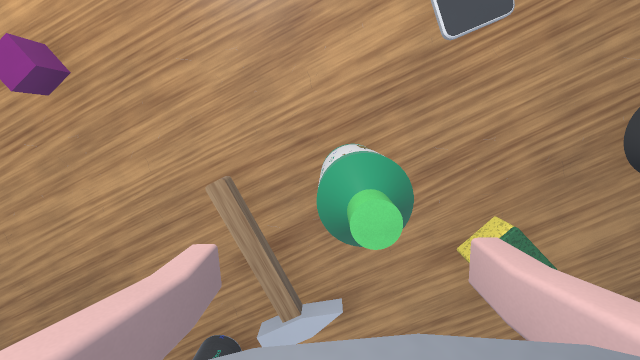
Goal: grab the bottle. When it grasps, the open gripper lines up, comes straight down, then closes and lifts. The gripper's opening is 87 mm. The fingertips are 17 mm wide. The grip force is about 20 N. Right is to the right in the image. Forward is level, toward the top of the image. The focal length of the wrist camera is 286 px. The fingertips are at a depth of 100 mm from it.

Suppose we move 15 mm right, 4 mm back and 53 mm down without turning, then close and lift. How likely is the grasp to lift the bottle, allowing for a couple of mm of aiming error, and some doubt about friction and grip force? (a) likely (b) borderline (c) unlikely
b
